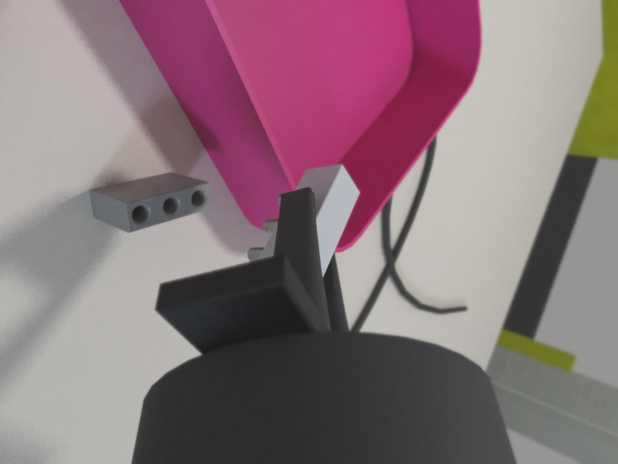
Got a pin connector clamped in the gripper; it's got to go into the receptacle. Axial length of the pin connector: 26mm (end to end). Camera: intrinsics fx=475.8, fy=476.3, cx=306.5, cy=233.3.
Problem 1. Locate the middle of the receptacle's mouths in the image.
x=171, y=206
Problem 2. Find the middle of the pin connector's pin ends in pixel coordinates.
x=268, y=226
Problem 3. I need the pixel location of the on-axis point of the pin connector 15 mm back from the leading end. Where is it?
x=302, y=224
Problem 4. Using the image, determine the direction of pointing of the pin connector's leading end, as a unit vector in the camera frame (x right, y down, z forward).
[-0.78, 0.04, 0.62]
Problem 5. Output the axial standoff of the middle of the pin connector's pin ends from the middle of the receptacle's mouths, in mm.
34
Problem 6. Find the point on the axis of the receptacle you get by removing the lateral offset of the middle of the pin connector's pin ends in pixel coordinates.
x=235, y=228
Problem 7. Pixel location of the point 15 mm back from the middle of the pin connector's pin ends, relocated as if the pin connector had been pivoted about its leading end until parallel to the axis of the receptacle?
x=301, y=237
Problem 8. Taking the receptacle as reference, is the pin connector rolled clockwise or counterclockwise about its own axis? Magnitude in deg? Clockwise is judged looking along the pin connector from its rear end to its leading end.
34° counterclockwise
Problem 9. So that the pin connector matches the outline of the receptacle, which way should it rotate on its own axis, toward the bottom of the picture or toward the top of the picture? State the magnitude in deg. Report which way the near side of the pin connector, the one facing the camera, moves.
34° up
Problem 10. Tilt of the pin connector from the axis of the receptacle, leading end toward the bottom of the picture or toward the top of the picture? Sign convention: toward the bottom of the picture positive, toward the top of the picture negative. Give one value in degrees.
16
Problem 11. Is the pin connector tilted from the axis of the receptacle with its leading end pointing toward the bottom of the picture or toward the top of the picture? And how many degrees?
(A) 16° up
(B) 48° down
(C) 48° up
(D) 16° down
D
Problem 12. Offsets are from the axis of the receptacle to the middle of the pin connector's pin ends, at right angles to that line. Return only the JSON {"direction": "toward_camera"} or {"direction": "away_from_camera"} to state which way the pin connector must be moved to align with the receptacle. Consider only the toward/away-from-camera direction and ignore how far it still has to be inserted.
{"direction": "toward_camera"}
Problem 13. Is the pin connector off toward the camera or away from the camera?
away from the camera
